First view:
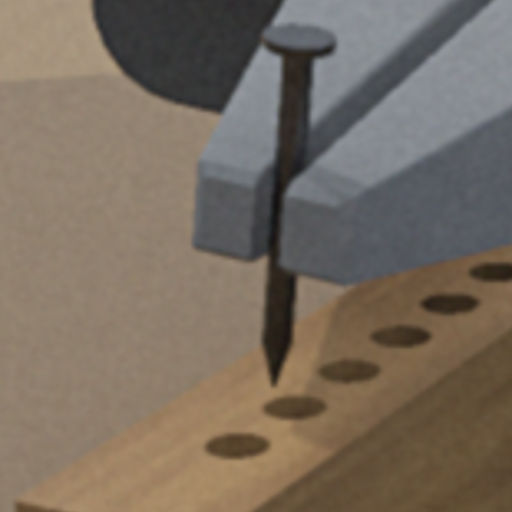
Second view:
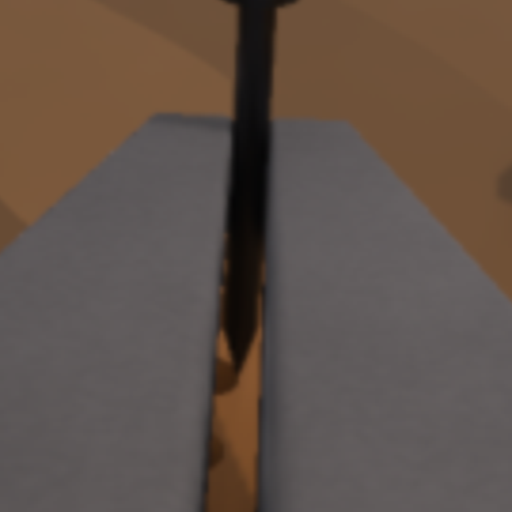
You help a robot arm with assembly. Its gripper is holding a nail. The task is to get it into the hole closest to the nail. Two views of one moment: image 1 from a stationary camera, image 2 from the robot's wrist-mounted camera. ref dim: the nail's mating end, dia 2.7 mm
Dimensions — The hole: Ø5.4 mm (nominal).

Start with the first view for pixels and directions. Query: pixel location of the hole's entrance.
[294, 407]
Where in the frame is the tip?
[273, 386]
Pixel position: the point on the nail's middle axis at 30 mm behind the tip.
[299, 49]
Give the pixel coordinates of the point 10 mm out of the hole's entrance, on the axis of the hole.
[291, 295]
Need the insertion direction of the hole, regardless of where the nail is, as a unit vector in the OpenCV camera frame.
[0.00, 0.95, 0.30]
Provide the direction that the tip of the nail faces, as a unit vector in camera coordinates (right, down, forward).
[-0.10, 0.94, 0.33]
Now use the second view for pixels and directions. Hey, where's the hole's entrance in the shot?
[203, 374]
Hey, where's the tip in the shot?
[238, 374]
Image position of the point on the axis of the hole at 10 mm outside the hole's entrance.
[223, 257]
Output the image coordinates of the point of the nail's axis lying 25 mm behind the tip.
[254, 62]
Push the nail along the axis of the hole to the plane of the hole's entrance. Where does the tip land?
[235, 387]
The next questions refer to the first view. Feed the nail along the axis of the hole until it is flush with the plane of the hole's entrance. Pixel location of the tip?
[274, 398]
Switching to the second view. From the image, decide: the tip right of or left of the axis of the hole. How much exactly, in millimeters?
Right, 2.5 mm
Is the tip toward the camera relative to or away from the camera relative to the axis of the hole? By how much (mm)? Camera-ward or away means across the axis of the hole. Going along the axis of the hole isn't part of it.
Toward, 1.0 mm
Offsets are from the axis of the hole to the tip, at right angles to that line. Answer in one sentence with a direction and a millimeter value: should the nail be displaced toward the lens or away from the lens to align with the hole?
It should be displaced 1.0 mm away from the lens.
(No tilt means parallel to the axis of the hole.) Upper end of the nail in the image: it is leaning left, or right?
left
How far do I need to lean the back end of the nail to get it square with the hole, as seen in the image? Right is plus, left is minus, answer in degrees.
6°
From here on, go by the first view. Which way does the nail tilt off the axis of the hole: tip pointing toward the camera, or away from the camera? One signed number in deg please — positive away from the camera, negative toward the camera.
3
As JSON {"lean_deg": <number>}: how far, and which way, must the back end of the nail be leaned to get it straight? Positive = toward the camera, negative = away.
{"lean_deg": -3}
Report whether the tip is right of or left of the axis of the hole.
Left
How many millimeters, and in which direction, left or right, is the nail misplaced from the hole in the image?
1.7 mm, left
